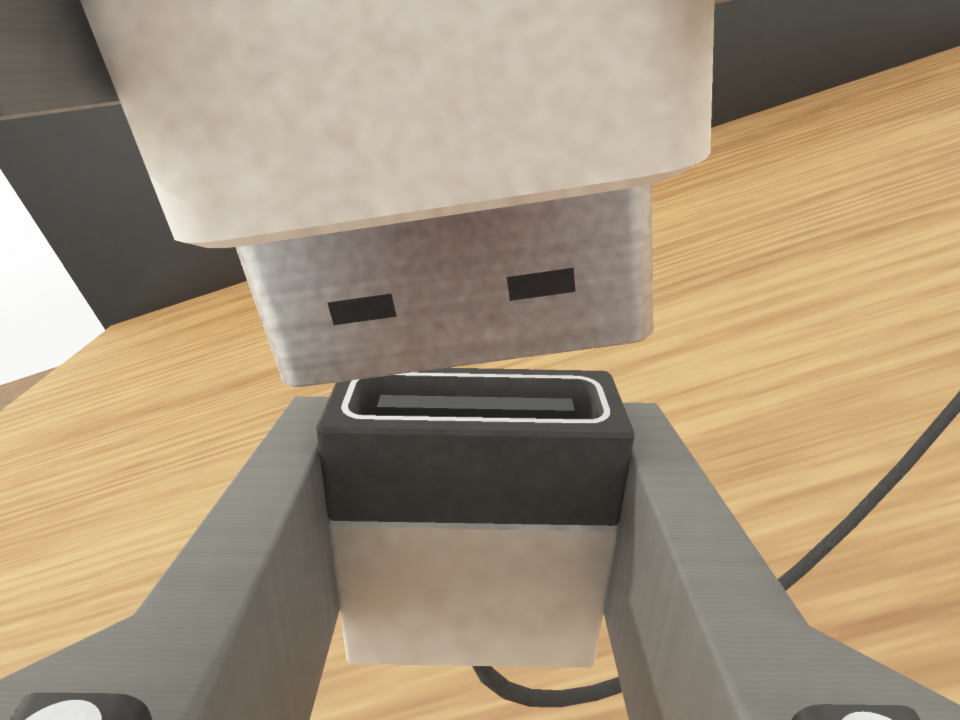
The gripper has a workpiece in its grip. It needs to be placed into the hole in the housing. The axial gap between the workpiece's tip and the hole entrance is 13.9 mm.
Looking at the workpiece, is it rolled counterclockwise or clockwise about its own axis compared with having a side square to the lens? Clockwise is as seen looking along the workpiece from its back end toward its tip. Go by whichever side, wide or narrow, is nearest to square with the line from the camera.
Clockwise
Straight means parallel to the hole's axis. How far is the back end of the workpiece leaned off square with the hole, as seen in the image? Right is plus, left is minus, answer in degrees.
-10°
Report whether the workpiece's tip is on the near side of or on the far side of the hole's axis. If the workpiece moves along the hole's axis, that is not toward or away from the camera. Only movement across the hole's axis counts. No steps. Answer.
Near side
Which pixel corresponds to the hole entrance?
(476, 396)
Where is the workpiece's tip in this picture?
(465, 341)
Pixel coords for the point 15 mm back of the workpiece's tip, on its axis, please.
(426, 123)
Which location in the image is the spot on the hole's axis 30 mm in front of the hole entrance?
(482, 86)
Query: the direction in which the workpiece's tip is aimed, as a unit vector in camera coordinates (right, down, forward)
[0.15, 0.88, 0.45]
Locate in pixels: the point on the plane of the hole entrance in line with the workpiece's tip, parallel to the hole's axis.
(463, 489)
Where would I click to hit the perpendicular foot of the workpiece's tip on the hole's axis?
(478, 272)
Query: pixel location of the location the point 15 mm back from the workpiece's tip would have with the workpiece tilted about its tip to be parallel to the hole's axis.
(467, 121)
